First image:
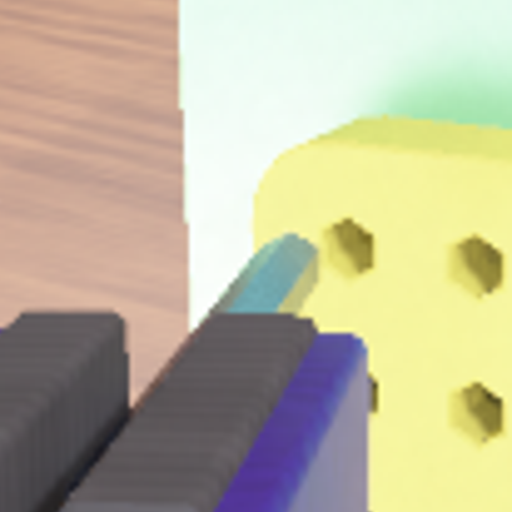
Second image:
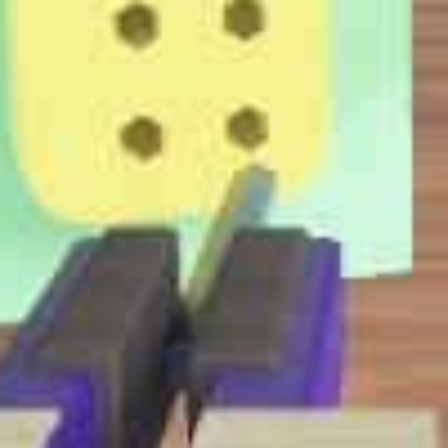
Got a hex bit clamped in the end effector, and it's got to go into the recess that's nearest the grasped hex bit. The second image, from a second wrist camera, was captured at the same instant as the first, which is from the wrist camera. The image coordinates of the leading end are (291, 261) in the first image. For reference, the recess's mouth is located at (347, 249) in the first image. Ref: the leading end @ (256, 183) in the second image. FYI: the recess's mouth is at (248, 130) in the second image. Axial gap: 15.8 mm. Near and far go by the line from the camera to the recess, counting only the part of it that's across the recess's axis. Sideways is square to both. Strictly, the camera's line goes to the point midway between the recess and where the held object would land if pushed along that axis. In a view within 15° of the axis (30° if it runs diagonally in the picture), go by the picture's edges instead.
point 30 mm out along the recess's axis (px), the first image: (187, 340)
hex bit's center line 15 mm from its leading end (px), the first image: (259, 307)
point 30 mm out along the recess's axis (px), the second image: (301, 180)
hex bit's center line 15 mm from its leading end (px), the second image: (243, 218)
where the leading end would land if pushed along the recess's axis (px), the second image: (231, 156)
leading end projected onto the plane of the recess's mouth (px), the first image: (368, 219)
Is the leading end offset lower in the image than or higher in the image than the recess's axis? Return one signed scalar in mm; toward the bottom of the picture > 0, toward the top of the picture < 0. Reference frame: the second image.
3.9
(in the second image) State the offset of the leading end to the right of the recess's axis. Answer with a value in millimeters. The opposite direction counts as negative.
-2.8
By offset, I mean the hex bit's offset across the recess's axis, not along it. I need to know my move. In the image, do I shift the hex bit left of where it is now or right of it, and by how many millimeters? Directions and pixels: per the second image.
Right of it, 2.8 mm
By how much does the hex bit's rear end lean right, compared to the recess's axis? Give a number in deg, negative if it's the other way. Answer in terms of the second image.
-20.7
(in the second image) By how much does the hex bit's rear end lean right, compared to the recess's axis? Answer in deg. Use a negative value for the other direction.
-20.7
